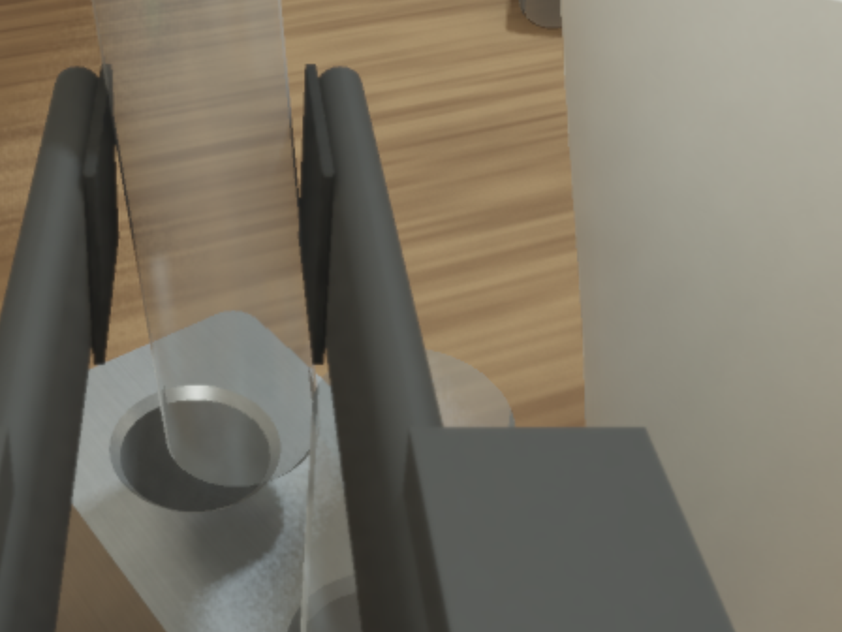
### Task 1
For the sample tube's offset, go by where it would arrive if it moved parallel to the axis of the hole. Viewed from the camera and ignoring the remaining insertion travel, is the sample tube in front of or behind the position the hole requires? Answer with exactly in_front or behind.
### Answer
in_front
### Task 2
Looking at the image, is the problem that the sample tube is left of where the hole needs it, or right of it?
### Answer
It's right of it.
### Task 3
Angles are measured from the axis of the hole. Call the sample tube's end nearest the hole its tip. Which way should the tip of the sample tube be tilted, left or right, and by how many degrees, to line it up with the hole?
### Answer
Left, 6 degrees
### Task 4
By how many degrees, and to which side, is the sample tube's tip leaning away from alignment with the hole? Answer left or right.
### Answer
6 degrees, right
